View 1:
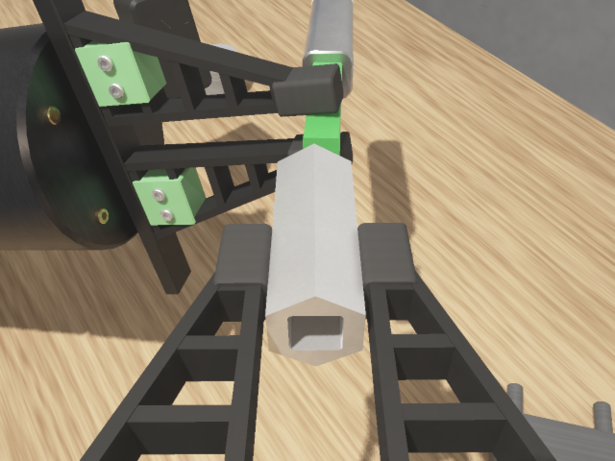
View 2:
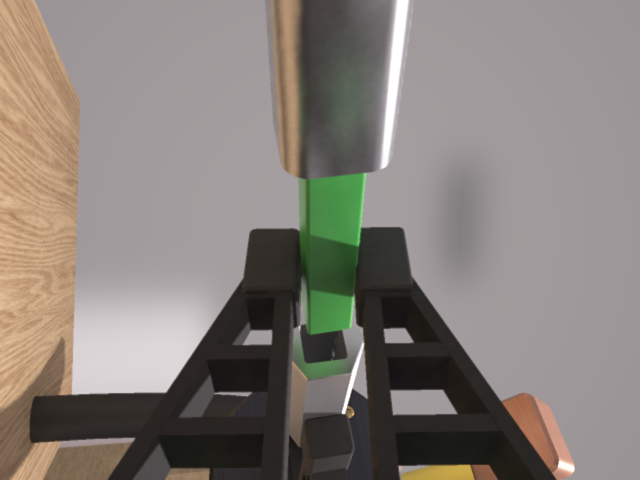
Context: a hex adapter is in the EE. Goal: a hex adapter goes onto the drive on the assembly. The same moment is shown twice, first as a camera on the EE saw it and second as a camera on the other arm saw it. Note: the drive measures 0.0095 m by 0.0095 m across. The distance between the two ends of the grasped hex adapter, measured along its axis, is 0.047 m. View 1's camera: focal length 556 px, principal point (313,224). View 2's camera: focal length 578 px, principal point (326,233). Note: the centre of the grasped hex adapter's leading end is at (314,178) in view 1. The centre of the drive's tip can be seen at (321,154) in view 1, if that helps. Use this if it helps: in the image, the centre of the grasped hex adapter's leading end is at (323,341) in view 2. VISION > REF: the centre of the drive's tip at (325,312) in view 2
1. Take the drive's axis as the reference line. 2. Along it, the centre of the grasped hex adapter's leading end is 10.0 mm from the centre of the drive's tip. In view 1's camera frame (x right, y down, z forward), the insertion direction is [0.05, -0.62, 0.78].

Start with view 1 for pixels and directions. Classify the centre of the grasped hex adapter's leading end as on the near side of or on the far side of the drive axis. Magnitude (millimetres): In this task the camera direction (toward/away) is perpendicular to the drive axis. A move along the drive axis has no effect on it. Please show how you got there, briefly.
View 1: leading end at (314,178), drive at (321,154)
View 2: leading end at (323,341), drive at (325,312)
Let g be the gap along the axis, d the offset away from view 1's camera, and s the offset to the right in view 1
s ≈ -1.2 mm
In view 1 it looks 5.9 mm out along the axis: 0.52 g + 0.86 d + 0.01 s = 5.9
In view 2 it looks -0.5 mm across the axis (right is positive): -0.96 d - 0.27 s = -0.5
Solving: g = 9.9 mm, d = 0.9 mm
Answer: 0.9 mm to the far side
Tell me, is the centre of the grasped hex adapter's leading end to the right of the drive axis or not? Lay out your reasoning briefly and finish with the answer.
Leading end at (314,178), drive at (321,154)
Gap along the axis ≈ 10.0 mm
Pushed straight on, it lands at (316,156)
Its miss has a component of 4.7 px left
Scale that way ≈ 3.86 px/mm
Offset = 4.7 / 3.86 = 1.2 mm
Answer: no
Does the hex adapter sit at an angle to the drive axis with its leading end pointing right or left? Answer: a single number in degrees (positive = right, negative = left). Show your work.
Leading end at (314,178)
30 mm back along its center line: (315,265)
If it were straight, that would be at (307,259)
The difference has a component of 8.5 px right
At about 4.91 px/mm, that's 8.5 / 4.91 = 1.7 mm
Its back end leans asin(1.7 / 30) = 3° that way, so its leading end points left
Answer: -3
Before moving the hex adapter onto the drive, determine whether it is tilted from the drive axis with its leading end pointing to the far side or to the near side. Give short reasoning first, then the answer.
If it were straight, the hex adapter would be seen about 34° from end-on
It's seen about 36° from end-on
Its back end leans 36 - 34 = 2° to the far side, so its leading end points to the near side
Answer: near side
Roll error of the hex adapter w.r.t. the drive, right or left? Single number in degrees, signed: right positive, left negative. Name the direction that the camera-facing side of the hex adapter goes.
0
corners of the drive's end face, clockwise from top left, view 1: (302,137), (340,138), (339,170), (303,169)
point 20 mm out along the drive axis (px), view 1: (317,199)
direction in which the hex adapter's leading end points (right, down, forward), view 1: [0.00, -0.66, 0.75]
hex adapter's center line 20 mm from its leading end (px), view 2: (317,376)
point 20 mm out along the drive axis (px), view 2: (324,356)
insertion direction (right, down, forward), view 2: [0.02, -0.64, -0.77]
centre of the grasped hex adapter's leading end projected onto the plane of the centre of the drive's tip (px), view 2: (323,318)
